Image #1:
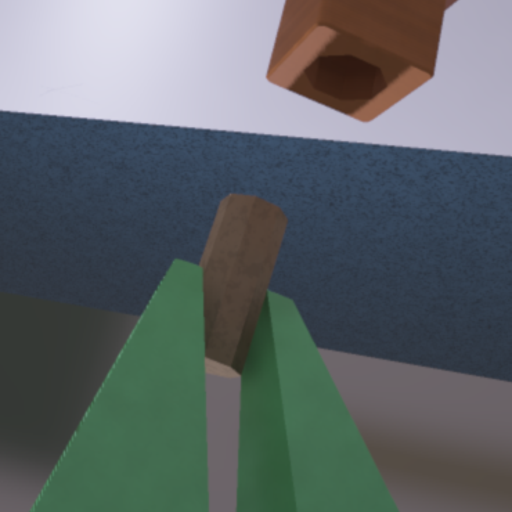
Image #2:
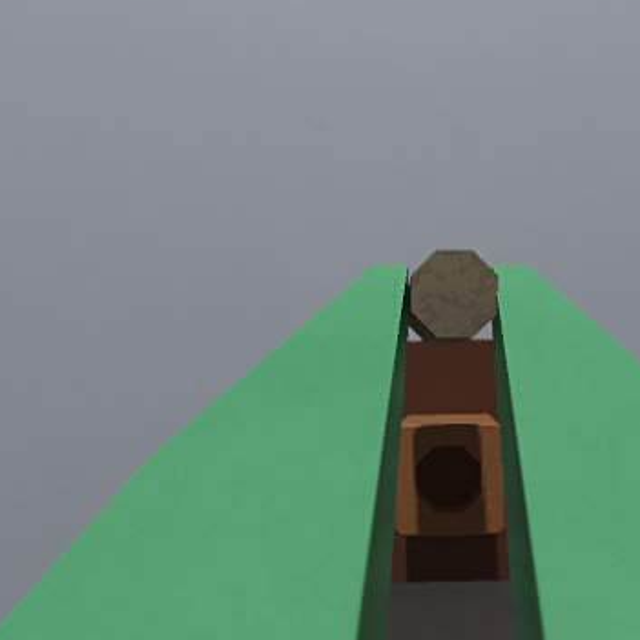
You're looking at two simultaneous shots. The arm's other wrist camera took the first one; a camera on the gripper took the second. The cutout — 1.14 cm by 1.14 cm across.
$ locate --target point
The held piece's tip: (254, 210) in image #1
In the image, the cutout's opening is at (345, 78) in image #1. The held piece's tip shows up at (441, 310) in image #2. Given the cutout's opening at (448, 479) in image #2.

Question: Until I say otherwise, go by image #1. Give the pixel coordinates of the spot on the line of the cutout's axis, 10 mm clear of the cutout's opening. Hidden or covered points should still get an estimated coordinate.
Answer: (332, 138)
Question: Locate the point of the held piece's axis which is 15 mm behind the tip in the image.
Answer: (228, 290)
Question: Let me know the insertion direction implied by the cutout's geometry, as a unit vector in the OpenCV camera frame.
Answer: [0.23, -0.91, 0.35]
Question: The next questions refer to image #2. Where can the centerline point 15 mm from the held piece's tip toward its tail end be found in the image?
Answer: (448, 302)
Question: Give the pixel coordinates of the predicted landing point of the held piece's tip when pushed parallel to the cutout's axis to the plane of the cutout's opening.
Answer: (442, 315)
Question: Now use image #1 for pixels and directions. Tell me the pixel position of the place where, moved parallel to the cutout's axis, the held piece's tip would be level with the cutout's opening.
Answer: (270, 145)
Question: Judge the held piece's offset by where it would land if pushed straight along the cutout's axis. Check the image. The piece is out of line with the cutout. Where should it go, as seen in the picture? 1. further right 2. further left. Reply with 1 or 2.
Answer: 1
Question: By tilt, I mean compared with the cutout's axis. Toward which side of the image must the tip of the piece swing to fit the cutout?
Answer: Left
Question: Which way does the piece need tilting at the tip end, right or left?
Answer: Left
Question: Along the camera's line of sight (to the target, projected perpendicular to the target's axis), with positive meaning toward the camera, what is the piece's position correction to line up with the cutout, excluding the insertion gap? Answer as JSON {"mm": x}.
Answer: {"mm": 26.5}
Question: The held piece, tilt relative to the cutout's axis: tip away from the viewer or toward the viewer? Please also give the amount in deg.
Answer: away, 1°
